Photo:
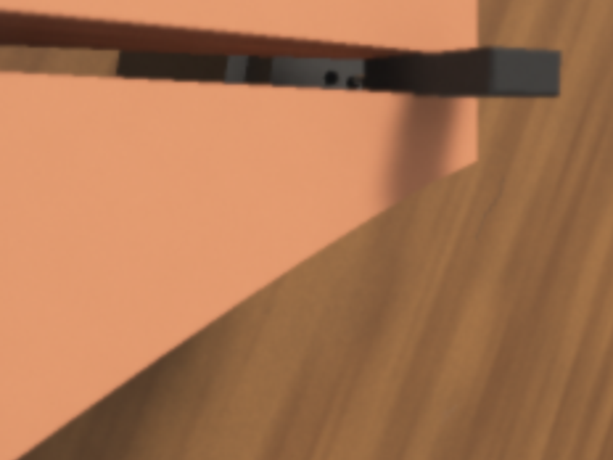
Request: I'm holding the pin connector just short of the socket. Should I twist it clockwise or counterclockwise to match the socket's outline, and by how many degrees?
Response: Clockwise, 9.1 degrees.
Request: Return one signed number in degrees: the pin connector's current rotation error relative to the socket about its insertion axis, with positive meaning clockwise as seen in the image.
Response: -9.1
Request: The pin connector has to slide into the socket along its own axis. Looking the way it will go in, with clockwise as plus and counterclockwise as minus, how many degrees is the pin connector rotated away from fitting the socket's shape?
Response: -9.1°
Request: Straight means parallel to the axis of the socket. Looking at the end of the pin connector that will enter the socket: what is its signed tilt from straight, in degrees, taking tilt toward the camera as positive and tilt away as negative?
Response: -6.9°
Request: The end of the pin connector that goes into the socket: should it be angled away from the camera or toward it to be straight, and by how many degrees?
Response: Toward the camera, 6.9°
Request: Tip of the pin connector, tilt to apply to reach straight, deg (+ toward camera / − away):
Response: 6.9°
